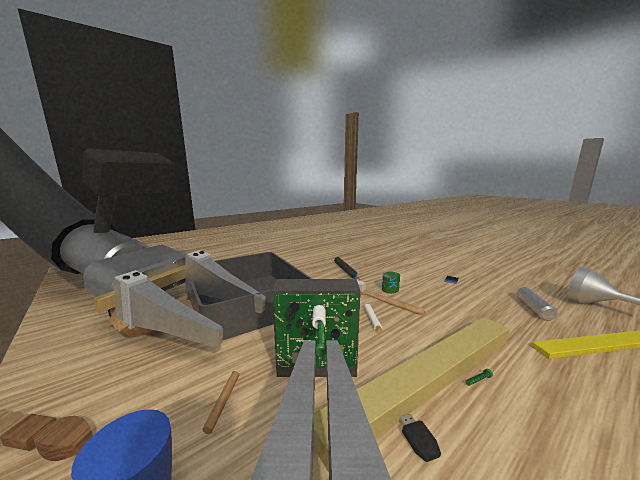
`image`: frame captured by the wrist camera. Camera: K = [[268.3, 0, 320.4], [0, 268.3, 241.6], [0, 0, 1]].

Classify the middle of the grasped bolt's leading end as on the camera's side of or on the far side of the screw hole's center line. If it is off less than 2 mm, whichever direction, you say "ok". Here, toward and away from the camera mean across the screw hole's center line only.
camera's side
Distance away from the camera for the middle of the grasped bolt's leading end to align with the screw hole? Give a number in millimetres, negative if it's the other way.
+3.4
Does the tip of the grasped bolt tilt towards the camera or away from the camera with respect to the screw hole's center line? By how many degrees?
towards, 2.1°
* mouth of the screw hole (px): [318, 323]
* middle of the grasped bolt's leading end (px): [320, 324]
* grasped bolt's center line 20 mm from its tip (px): [320, 346]
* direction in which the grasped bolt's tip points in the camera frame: [0.00, -0.30, 0.95]
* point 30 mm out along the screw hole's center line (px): [318, 354]
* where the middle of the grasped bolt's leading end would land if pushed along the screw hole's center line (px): [320, 318]
